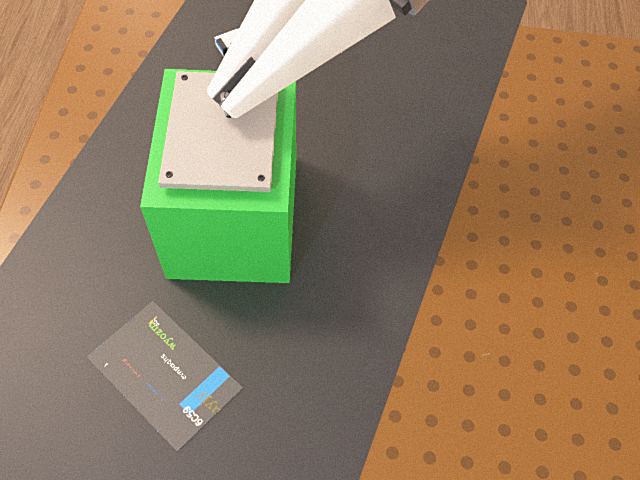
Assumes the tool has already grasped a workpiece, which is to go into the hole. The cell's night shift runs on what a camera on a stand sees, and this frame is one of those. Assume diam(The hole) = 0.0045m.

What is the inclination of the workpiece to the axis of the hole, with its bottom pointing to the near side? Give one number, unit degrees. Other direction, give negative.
0

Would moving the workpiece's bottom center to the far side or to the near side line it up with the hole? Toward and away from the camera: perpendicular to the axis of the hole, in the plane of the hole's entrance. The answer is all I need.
Far side

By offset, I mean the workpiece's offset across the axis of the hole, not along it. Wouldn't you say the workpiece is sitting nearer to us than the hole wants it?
Yes

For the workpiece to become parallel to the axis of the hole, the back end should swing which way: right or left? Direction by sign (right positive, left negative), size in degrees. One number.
-1

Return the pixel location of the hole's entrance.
(229, 115)

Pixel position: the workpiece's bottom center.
(227, 114)

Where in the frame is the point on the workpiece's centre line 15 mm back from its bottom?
(225, 97)

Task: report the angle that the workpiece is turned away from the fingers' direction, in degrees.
64°

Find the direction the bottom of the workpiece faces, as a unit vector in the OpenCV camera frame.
[-0.05, 0.50, 0.86]

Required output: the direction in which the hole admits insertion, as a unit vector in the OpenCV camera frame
[-0.03, 0.49, 0.87]

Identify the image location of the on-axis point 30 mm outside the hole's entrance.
(224, 80)

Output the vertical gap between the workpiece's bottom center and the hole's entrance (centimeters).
0.2 cm

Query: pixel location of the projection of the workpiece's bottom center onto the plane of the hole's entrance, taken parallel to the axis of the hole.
(227, 117)

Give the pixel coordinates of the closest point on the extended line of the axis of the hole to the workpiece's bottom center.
(228, 112)
